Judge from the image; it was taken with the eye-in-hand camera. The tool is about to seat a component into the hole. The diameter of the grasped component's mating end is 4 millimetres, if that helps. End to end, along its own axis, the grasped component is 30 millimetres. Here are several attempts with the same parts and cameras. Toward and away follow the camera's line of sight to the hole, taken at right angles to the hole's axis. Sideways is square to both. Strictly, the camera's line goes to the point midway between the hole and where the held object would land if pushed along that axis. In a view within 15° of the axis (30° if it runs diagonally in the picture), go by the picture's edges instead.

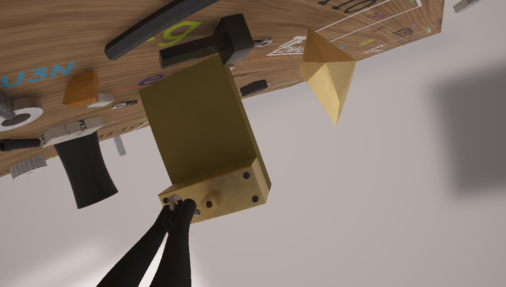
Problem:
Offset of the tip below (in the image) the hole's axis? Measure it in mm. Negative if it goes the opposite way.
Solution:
1.5

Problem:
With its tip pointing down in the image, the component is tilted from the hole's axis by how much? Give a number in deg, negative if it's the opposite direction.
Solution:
30

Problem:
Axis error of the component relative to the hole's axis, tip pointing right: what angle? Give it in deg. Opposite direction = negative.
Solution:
13

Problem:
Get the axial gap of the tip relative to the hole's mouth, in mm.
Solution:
12.3 mm

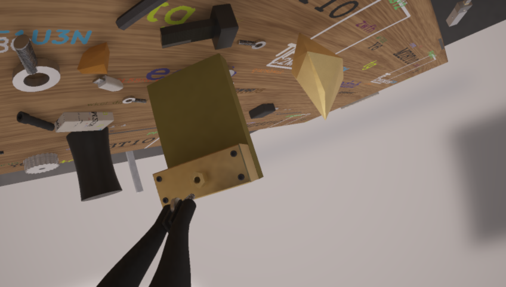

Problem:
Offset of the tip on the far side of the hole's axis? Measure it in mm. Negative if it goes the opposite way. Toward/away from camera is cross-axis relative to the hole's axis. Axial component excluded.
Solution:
-1.8

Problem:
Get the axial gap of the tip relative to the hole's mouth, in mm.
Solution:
18.0 mm

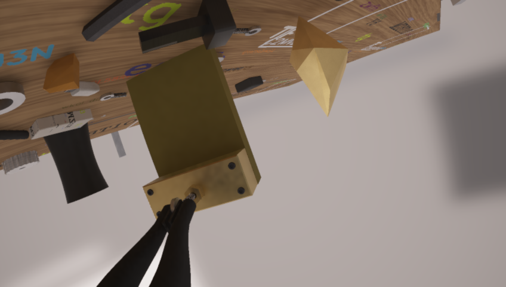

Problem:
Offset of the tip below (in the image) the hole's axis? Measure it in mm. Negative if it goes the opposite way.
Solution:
0.0

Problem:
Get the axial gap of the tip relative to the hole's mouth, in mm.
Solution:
0.9 mm

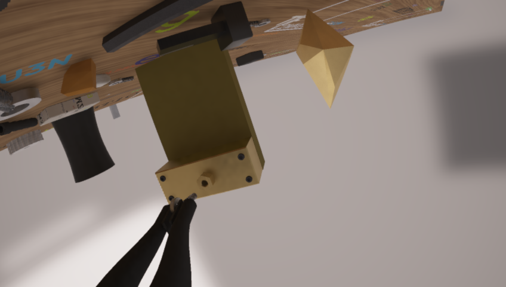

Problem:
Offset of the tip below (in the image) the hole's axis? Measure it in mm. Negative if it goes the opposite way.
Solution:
0.3

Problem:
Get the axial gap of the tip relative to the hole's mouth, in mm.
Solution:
18.8 mm

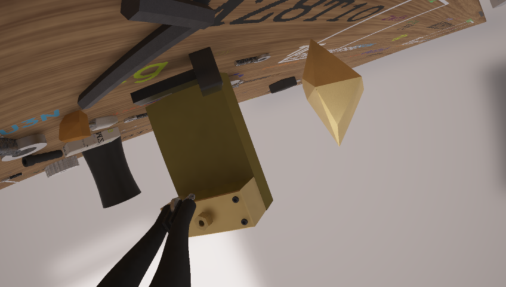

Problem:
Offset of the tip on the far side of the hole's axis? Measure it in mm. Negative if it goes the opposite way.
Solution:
-18.7

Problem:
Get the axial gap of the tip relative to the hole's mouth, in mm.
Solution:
11.4 mm

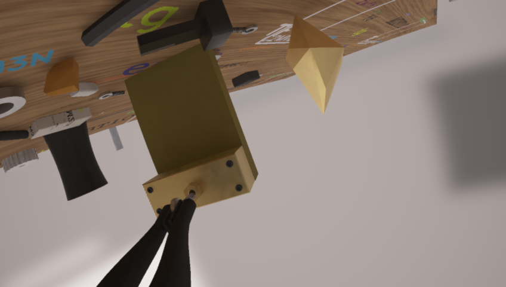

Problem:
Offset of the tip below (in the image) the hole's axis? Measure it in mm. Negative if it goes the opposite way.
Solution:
-0.3

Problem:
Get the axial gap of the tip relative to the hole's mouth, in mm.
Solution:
5.3 mm

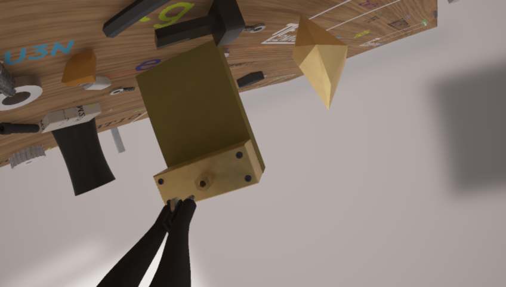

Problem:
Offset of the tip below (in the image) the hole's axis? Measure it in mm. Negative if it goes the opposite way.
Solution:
5.2

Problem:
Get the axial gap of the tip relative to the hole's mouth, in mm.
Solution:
14.0 mm

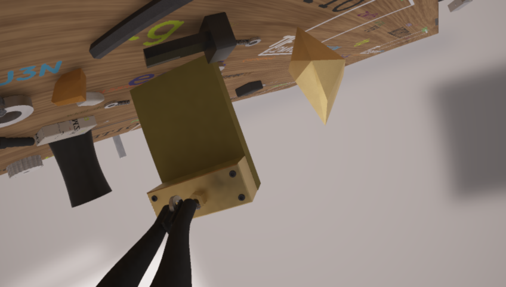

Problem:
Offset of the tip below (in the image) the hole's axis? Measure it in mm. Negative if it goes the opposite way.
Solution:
-0.8

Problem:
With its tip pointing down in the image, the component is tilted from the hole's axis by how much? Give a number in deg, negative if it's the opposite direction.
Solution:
18

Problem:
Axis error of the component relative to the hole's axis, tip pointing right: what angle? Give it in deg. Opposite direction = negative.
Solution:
11

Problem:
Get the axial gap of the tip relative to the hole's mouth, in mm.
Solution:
9.6 mm
